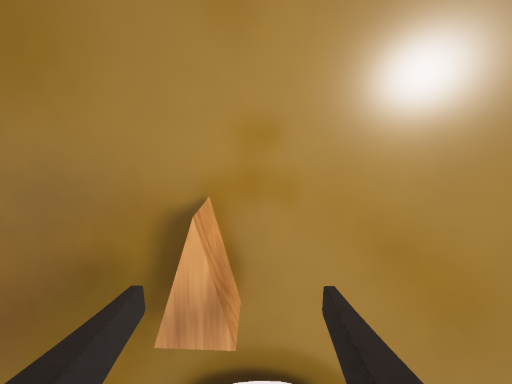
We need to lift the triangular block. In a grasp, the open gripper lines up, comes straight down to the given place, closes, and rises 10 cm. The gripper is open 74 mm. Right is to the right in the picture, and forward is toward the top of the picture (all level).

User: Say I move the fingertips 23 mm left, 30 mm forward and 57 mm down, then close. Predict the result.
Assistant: It's held firmly, and lifts cleanly.
